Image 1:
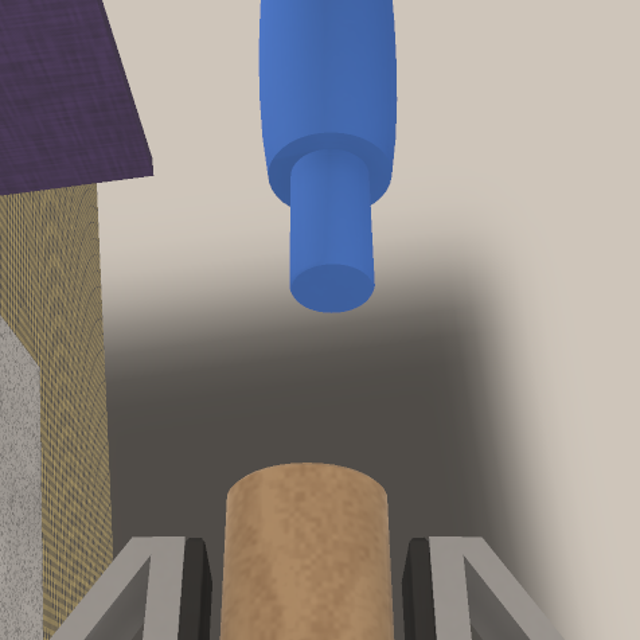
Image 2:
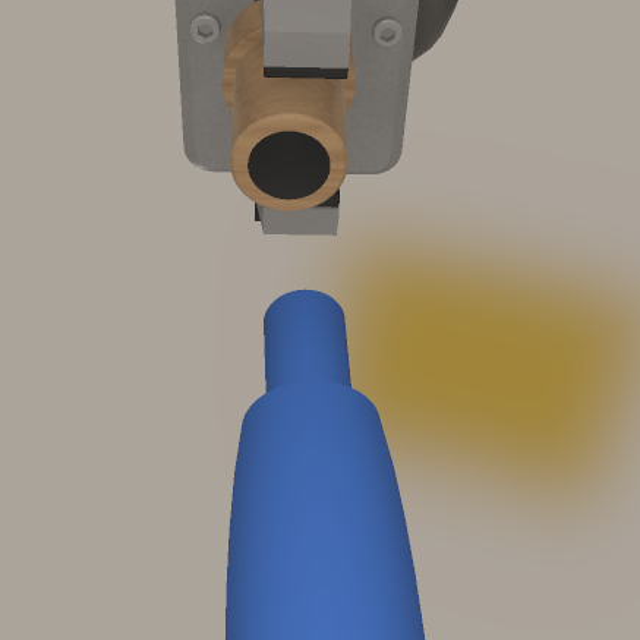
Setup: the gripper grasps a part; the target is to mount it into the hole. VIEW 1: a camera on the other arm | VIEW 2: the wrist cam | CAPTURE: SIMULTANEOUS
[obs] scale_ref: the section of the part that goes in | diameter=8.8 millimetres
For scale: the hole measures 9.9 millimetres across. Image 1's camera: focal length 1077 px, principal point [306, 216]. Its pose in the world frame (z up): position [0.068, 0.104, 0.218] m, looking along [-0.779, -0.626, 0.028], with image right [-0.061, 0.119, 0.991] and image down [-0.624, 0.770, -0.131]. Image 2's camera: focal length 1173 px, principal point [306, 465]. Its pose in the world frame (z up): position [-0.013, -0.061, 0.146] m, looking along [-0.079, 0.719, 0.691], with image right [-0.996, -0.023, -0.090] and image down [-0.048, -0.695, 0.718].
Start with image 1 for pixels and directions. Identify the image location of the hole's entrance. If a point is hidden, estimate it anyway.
[307, 496]
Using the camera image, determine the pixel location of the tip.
[332, 289]
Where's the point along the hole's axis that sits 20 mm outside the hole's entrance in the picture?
[307, 306]
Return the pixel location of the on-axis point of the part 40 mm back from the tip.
[327, 35]
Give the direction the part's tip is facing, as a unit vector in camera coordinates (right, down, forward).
[0.00, 0.76, -0.65]
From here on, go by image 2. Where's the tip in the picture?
[304, 318]
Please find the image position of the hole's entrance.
[289, 166]
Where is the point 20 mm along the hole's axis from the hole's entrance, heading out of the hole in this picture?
[289, 280]
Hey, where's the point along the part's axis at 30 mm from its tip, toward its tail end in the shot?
[318, 545]
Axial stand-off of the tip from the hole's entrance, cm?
2.3 cm
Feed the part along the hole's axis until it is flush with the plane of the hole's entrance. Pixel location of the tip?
[301, 184]
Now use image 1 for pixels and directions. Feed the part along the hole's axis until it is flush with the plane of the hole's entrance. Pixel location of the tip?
[336, 504]
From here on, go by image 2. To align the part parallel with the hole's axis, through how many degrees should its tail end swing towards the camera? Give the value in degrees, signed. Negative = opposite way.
0
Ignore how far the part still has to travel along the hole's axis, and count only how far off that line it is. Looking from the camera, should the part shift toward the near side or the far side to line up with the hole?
Near side
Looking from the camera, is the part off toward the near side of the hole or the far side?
Far side
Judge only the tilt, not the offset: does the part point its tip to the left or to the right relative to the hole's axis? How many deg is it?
left, 2°
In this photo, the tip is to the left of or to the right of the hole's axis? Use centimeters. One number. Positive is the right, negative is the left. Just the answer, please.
0.2
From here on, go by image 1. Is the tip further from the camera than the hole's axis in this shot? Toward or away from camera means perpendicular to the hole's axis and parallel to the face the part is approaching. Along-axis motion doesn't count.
yes
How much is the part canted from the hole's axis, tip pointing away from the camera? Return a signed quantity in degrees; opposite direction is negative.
-2
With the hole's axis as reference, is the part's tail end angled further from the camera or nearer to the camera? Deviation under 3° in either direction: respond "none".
none
